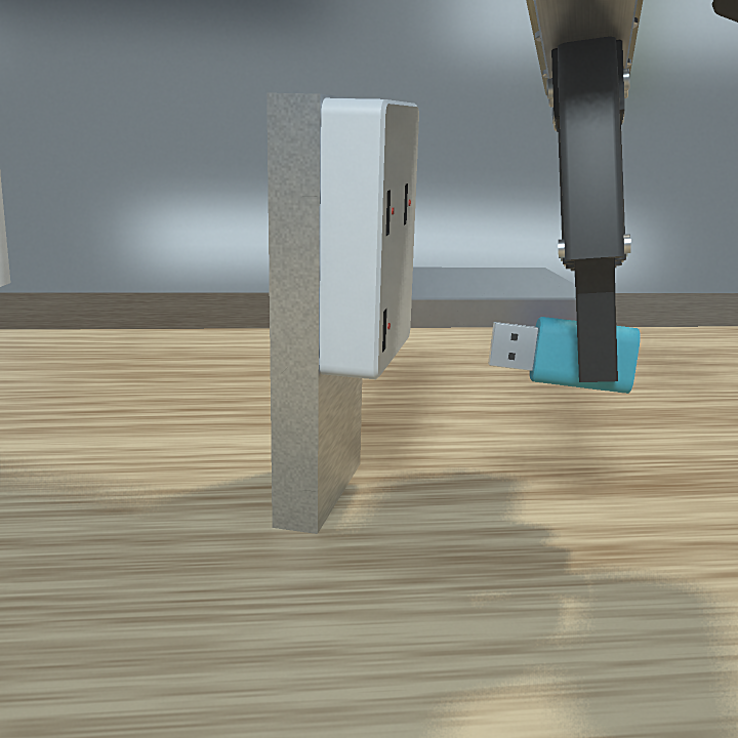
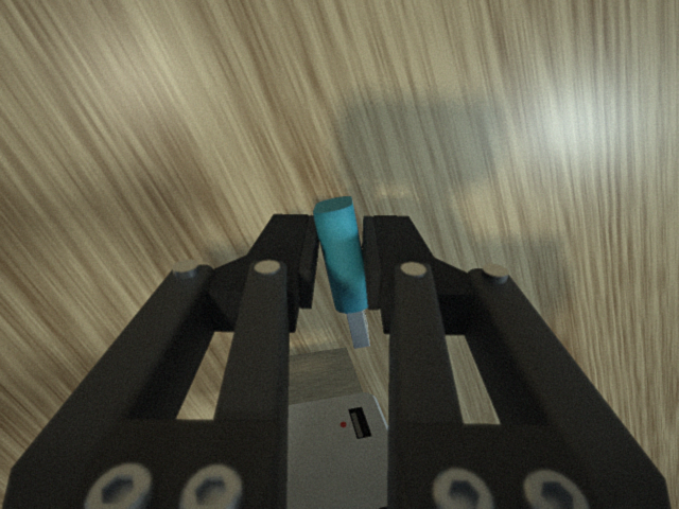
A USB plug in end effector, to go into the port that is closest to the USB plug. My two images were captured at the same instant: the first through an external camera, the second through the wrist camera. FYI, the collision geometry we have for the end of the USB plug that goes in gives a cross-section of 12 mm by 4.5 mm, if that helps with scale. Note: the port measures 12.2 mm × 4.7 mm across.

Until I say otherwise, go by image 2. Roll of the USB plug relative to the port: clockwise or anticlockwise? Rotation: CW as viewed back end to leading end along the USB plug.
Clockwise

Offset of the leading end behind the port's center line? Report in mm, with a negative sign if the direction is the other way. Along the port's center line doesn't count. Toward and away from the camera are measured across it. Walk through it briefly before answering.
Image 2: leading end at (361,336), port at (359,422)
Image 1: leading end at (491,343), port at (384,330)
Let g be the gap along the axis, d the offset away from image 2's camera, and s the offset to the right in image 2
s ≈ 0.9 mm
In image 2 it looks 22.2 mm out along the axis: 0.7 g + 0.71 d = 22.2
In image 1 it looks 1.2 mm across the axis (down is positive): 1.0 d + 0.02 s = 1.2
Solving: g = 30.5 mm, d = 1.2 mm
=> 1.2

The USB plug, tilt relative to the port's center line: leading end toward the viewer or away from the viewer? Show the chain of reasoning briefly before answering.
If it were straight, the USB plug would be seen about 56° from end-on
It's seen about 59° from end-on
Its back end leans 59 - 56 = 3° away from the viewer, so its leading end points toward the viewer
=> Toward

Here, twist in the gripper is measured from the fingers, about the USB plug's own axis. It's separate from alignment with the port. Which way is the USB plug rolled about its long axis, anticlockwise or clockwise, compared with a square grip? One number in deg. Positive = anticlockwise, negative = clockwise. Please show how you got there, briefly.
Across its leading end, its midline runs from (353,337) to (369,335)
Square in the fingers, that would run from (353,337) to (369,334)
So it's rolled about 1° clockwise
=> -1
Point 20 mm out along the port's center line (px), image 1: (454,336)
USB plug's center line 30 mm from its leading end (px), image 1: (600,356)
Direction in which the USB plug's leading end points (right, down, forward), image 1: [-0.99, -0.12, 0.04]
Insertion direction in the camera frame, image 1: [-0.97, -0.09, 0.21]
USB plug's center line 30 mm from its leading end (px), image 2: (339,236)
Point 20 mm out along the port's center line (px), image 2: (358,369)
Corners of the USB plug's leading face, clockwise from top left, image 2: (353,327), (367,324), (370,346), (353,349)
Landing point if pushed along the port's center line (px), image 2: (362,419)
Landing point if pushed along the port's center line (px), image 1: (383,334)
